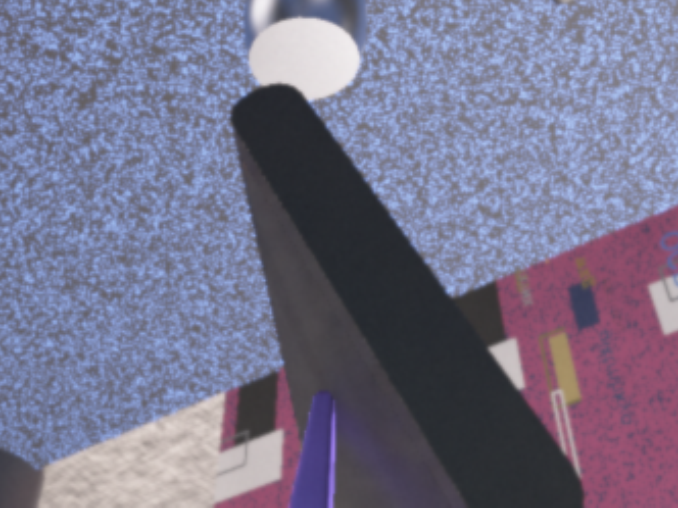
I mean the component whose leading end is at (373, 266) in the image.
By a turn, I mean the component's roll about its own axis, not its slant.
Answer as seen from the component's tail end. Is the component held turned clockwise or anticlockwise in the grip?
clockwise
